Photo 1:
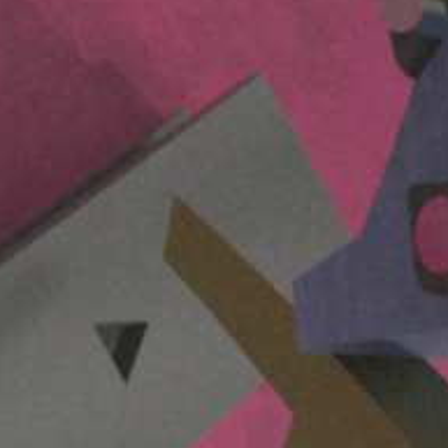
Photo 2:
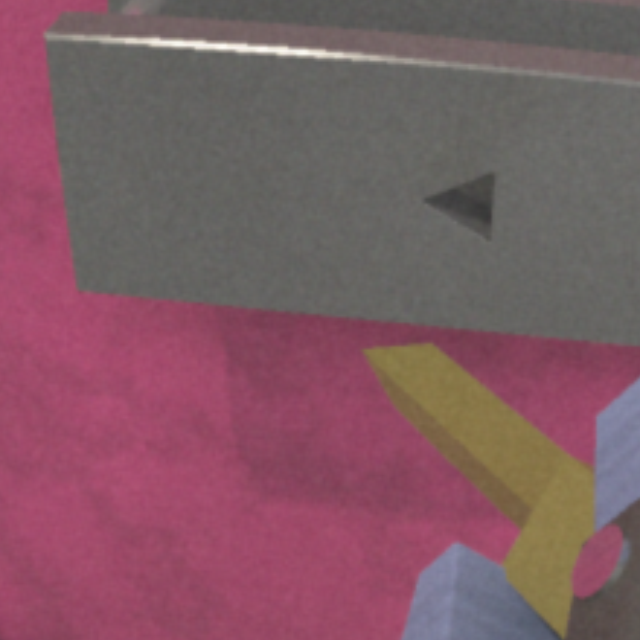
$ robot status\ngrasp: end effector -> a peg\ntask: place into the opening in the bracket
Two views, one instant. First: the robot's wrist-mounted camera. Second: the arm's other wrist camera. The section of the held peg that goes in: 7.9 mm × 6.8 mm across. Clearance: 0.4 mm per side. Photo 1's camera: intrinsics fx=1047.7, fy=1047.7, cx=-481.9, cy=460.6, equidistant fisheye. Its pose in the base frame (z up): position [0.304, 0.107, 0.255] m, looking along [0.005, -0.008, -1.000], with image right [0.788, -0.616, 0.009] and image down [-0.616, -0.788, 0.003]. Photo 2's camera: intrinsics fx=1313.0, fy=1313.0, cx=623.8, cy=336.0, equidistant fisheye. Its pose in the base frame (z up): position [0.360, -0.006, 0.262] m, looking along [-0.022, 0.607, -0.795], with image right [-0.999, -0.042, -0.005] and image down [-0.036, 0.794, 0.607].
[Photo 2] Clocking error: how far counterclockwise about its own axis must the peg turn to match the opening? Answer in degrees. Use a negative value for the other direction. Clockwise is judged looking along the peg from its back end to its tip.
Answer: 34

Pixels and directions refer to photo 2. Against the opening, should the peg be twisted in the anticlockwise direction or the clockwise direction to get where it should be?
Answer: anticlockwise

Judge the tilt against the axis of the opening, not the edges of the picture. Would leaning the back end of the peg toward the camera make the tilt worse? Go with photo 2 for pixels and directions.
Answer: Yes

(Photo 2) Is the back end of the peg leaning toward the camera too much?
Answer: Yes

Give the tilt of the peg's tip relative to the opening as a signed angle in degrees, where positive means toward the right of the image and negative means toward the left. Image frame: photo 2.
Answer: -25°

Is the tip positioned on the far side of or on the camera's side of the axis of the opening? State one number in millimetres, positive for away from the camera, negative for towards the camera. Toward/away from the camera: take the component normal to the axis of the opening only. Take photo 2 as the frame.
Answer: 11
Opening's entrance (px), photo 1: (122, 342)
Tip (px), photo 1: (185, 228)
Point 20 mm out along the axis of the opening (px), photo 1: (215, 325)
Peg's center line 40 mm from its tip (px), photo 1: (341, 393)
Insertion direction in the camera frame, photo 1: [-0.01, 0.00, 1.00]
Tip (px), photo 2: (396, 366)
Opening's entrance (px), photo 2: (468, 205)
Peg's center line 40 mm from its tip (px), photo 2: (573, 526)
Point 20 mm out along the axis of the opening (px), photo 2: (447, 312)
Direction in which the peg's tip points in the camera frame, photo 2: [-0.50, -0.30, 0.81]
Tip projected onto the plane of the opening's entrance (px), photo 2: (416, 275)
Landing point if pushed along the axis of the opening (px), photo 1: (111, 253)
